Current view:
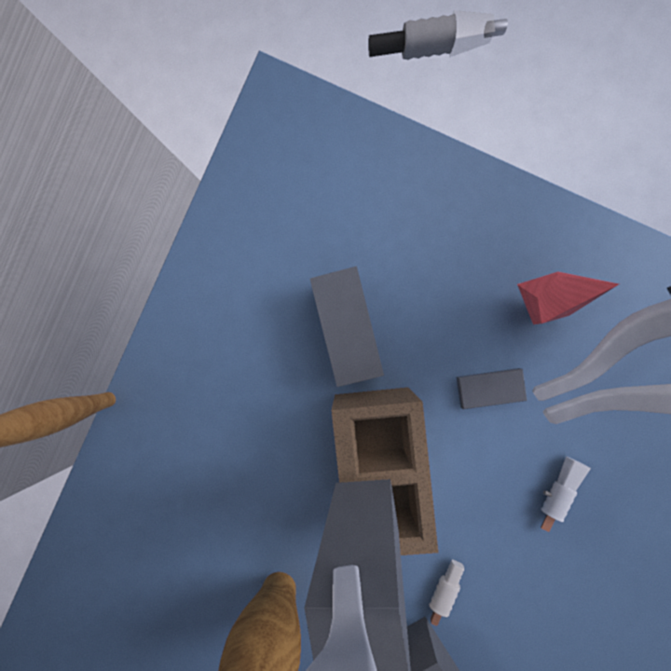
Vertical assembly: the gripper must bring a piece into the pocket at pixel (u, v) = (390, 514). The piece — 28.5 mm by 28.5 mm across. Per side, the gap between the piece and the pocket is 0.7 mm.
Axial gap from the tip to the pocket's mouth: 10.5 mm
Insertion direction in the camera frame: [0.05, -0.02, 1.00]
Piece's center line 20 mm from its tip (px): (365, 536)
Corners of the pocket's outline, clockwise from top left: (360, 490), (414, 485), (420, 538), (366, 542)
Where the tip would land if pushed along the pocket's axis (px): (365, 495)
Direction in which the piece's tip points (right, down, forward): [0.15, -0.08, 0.99]

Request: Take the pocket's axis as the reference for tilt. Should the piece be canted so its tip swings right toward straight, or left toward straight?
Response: Left

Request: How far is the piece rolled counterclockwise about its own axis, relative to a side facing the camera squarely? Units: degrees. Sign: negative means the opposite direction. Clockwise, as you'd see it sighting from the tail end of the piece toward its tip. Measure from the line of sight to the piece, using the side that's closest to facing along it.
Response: 12
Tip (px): (366, 507)

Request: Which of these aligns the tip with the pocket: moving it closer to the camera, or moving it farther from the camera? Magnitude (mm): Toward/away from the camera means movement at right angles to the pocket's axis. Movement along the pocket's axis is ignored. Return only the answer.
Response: 12.4 mm farther
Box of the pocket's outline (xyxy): [360, 485, 420, 542]
